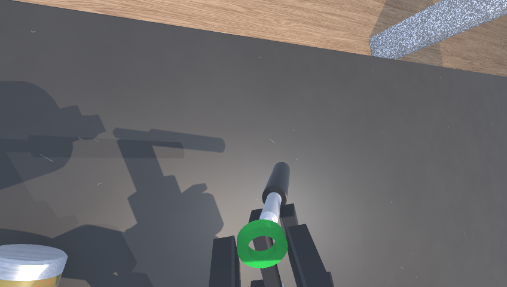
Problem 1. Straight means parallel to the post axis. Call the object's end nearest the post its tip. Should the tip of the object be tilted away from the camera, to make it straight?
Yes

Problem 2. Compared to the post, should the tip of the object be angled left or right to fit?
Right.

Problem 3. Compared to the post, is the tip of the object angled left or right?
Left.

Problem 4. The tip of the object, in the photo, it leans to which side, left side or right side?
left

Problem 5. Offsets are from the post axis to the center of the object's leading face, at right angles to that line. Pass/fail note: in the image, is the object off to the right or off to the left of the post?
Off to the left

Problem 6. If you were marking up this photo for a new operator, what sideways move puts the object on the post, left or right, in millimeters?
Right, 0.7 mm

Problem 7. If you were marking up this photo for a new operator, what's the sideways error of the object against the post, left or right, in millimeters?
Left, 0.7 mm

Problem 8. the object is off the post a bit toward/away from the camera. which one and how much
toward, 1.6 mm

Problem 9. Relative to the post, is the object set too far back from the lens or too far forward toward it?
Too far forward toward the lens, 1.6 mm.

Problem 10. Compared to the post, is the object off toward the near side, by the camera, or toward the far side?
Toward the near side, 1.6 mm.
